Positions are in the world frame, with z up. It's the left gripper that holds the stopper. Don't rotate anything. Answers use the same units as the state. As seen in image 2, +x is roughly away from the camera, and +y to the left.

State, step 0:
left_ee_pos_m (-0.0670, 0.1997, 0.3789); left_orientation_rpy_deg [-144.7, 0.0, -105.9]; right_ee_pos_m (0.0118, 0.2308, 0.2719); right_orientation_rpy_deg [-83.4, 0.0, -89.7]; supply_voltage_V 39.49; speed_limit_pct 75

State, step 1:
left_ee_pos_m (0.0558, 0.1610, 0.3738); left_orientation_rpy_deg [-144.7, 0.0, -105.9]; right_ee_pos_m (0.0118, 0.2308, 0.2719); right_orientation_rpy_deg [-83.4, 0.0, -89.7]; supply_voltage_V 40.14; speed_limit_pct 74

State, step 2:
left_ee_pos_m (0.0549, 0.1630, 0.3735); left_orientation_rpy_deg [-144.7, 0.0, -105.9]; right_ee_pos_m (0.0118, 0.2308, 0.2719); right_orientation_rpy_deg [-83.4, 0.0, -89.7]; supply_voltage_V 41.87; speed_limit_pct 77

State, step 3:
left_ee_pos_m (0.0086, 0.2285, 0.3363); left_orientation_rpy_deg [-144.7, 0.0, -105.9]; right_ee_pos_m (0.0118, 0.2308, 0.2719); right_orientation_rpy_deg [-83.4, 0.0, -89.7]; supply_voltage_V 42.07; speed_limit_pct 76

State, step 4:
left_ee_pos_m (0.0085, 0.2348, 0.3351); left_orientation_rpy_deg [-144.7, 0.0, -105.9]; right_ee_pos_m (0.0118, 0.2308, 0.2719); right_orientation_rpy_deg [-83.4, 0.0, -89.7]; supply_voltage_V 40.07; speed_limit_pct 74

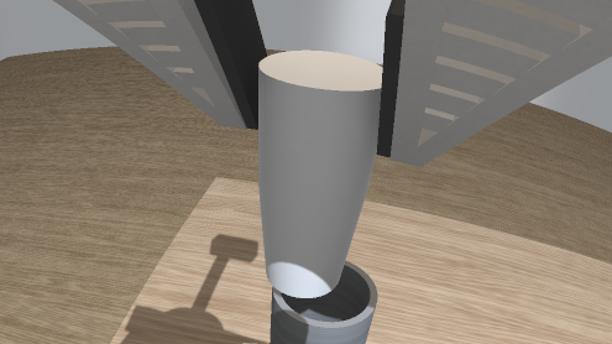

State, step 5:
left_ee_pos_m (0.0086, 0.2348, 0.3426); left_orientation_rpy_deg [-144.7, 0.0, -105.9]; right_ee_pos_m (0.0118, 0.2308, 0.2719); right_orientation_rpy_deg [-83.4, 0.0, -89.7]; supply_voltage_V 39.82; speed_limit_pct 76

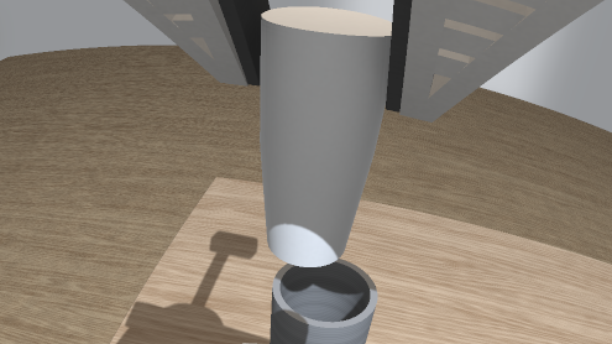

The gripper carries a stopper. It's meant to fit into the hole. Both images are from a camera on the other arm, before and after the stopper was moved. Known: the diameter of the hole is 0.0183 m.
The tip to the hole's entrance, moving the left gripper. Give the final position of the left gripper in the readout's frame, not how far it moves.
(0.0077, 0.2300, 0.3318)
